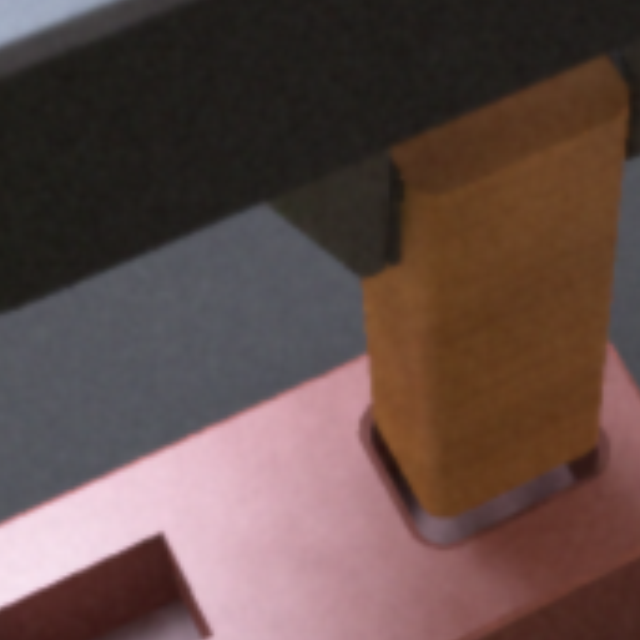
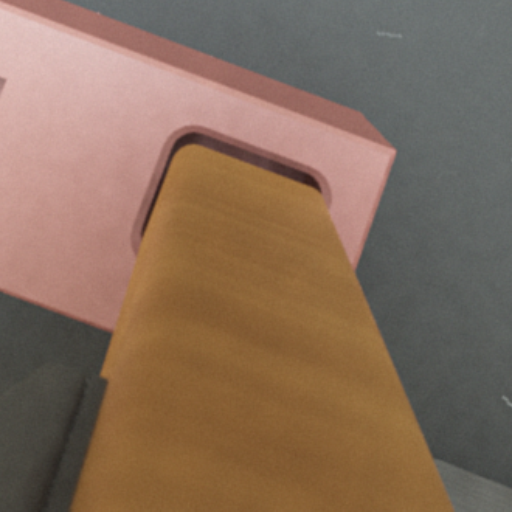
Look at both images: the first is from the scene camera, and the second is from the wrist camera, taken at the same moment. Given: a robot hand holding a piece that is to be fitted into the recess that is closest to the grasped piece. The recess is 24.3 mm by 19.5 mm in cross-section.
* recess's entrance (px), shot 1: (484, 439)
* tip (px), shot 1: (485, 421)
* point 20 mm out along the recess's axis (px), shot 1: (483, 361)
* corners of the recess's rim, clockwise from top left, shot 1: (359, 418), (534, 335), (610, 460), (431, 549)
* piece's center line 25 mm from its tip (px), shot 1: (486, 321)
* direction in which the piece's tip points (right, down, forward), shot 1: [-0.05, 0.56, 0.82]
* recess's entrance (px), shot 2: (231, 217)
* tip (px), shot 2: (233, 228)
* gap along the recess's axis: 4.6 mm
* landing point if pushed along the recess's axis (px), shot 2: (233, 218)
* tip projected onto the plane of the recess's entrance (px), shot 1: (485, 438)
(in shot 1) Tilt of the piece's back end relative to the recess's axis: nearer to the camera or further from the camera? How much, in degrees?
0°
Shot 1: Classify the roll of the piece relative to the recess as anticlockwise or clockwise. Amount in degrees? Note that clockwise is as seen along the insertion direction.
0°
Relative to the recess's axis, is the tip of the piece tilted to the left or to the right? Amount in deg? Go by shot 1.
0°
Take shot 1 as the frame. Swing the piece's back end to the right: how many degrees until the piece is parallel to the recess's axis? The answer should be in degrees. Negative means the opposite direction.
0
